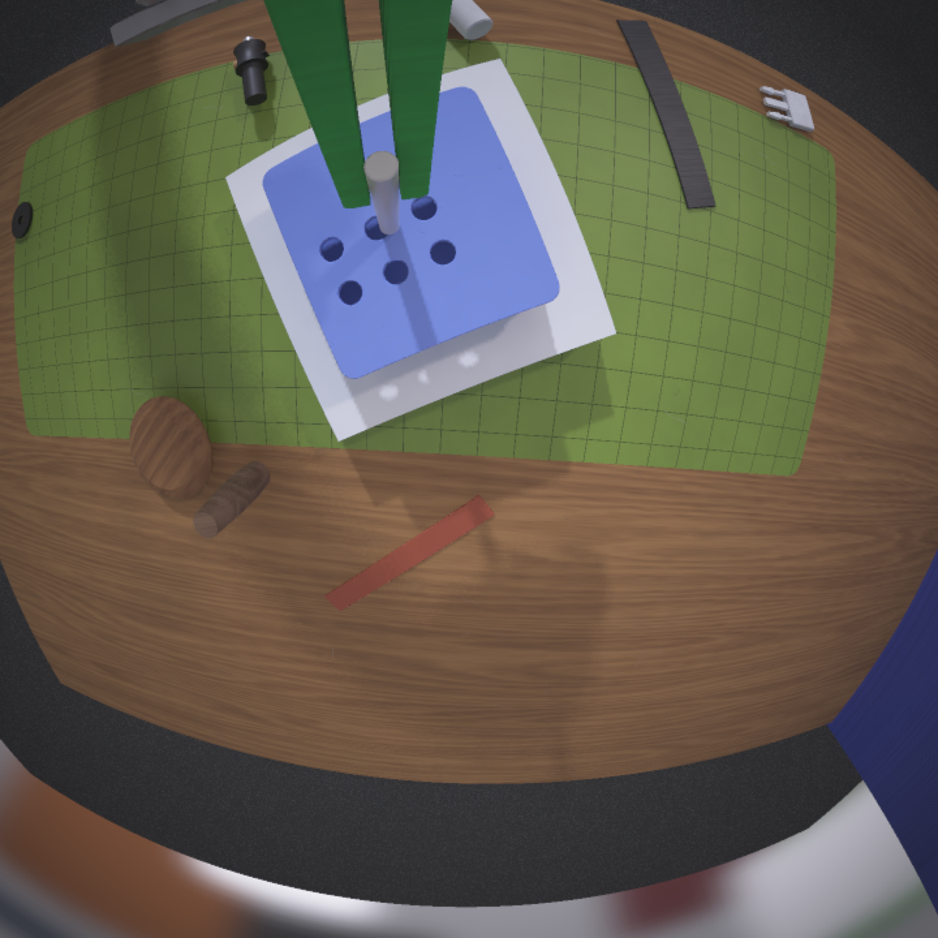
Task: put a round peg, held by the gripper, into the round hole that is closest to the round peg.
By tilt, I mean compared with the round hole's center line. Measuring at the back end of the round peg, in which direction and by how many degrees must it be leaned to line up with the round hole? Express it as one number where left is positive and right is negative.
+7°

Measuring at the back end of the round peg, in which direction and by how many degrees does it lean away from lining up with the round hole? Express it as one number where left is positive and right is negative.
-7°

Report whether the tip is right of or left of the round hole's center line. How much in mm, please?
Right, 5.5 mm

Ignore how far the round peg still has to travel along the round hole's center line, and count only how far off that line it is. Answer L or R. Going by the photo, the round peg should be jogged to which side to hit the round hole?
L
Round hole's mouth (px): (376, 228)
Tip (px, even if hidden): (389, 225)
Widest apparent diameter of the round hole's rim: 26 px
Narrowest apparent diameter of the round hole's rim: 23 px
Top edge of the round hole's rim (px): (376, 216)
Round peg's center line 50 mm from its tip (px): (385, 196)
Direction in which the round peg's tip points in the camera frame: [-0.15, -0.36, 0.92]

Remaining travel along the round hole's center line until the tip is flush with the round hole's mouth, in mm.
Unclear when looking along the axis: probably 0 to 10 mm. A side view would settle it.
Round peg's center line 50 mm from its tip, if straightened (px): (364, 197)
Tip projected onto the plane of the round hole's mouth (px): (389, 225)
